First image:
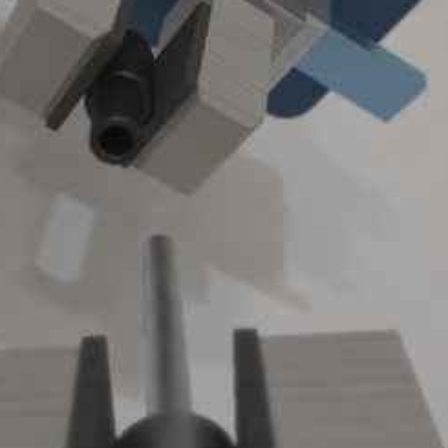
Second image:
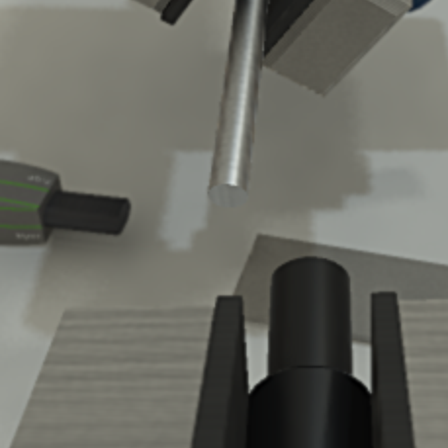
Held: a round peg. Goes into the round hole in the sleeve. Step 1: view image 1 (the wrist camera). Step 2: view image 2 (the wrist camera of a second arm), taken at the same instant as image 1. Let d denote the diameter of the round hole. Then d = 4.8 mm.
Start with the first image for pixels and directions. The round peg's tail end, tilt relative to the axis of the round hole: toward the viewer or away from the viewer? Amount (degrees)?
6.5 degrees toward

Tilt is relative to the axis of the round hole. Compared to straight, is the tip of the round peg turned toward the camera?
No

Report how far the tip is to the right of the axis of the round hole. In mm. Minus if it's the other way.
6

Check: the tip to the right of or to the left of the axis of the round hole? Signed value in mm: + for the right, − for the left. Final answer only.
6

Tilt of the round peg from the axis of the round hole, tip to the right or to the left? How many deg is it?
1.0 degrees left

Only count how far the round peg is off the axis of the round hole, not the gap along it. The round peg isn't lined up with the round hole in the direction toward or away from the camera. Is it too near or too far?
Too far

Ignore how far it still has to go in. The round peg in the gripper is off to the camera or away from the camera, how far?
Away from the camera, 8 mm.
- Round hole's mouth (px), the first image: (116, 142)
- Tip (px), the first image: (159, 250)
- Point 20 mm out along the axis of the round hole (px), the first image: (110, 218)
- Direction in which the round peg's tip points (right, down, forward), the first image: [-0.06, -0.35, 0.93]
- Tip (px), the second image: (227, 196)
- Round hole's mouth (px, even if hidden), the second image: (310, 278)
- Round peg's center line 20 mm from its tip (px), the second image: (243, 68)
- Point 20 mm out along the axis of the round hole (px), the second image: (311, 137)
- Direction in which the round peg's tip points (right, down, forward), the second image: [-0.01, 0.75, -0.66]
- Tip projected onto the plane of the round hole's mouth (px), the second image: (217, 304)
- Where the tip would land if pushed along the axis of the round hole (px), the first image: (158, 193)

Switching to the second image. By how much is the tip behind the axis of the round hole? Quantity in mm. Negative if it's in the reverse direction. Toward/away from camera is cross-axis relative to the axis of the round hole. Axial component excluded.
5

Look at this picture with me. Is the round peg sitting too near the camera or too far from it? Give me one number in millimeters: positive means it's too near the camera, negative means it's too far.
-5 mm
